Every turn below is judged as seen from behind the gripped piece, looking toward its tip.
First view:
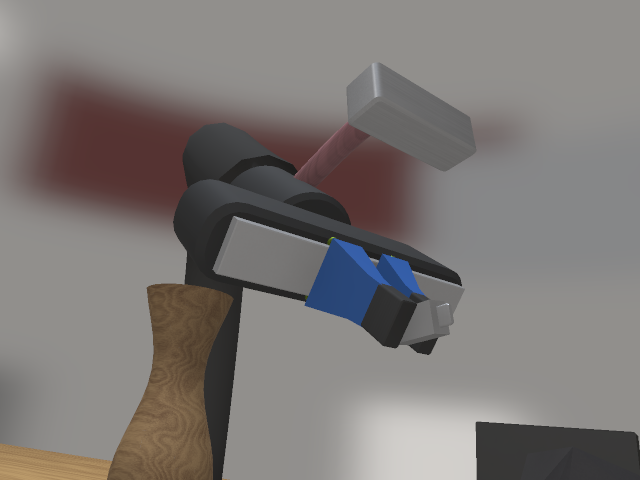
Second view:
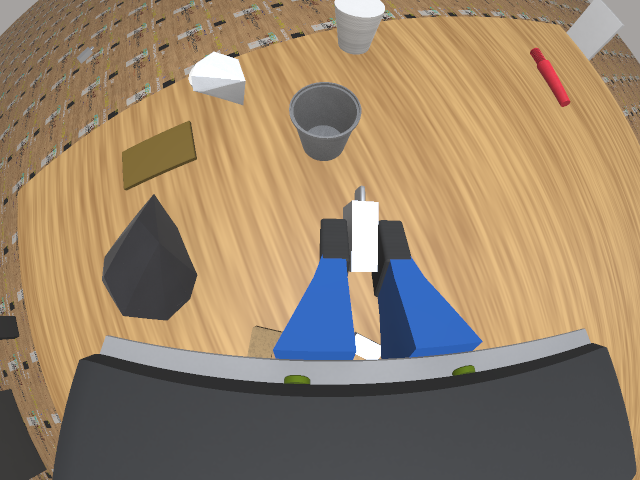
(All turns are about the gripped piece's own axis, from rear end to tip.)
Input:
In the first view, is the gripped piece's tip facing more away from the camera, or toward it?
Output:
toward
